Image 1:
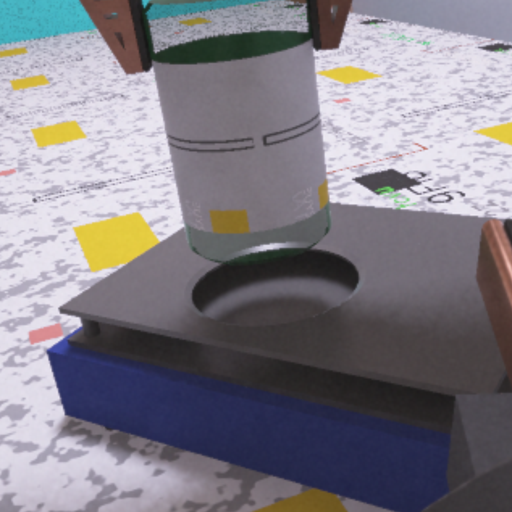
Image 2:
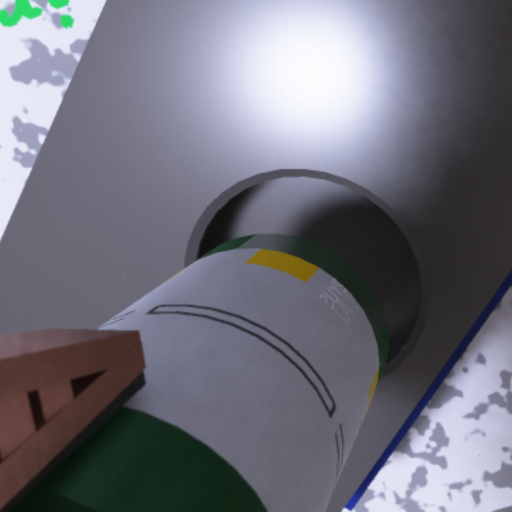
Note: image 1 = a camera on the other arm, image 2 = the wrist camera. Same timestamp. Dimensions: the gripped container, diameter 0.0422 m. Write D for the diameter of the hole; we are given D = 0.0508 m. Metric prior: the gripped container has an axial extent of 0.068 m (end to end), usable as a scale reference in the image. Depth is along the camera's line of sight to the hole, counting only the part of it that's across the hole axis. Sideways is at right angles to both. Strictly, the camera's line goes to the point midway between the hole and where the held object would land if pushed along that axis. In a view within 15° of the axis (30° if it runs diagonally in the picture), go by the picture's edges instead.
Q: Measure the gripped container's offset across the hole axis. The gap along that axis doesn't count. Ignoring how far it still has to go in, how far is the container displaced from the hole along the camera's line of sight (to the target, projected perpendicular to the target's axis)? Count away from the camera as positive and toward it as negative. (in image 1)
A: -0.7 mm

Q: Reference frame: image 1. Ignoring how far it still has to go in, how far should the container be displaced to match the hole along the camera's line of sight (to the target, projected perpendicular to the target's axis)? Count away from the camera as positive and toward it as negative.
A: +0.7 mm

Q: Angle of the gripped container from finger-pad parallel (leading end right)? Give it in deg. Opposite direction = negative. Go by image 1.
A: 0.3
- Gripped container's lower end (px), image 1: (260, 236)
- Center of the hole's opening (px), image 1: (274, 279)
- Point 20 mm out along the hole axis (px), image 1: (266, 218)
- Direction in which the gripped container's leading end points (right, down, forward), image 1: [0.11, 0.89, 0.43]
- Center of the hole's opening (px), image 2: (307, 288)
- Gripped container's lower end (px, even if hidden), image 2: (285, 330)
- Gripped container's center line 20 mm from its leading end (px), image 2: (240, 386)
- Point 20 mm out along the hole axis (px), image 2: (270, 331)
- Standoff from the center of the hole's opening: 15.1 mm
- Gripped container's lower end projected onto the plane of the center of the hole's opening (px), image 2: (311, 298)
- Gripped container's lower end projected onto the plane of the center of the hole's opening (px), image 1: (267, 282)
